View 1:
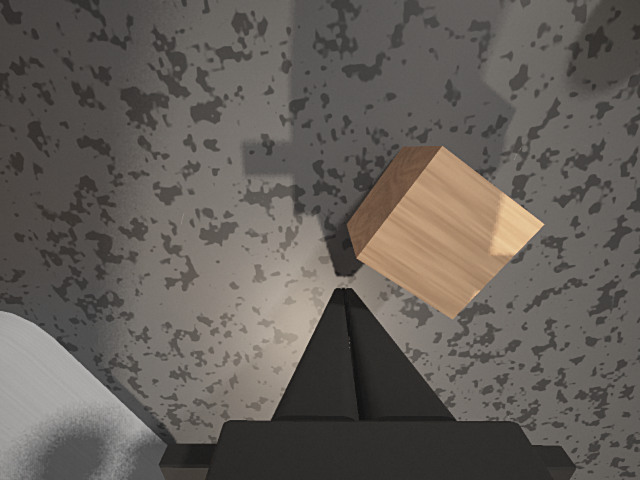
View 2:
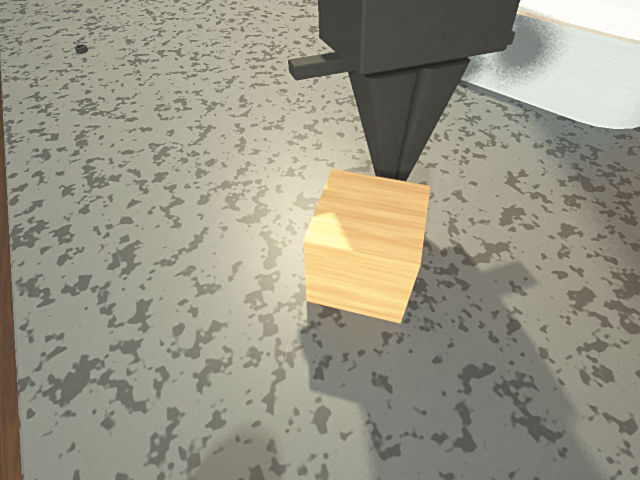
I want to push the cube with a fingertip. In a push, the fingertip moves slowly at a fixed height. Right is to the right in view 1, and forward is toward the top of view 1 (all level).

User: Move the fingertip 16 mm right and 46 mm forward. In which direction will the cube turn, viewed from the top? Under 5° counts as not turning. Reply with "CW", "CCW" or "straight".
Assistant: CW

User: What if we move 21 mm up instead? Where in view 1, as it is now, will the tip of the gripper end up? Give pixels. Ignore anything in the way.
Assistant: [346, 312]
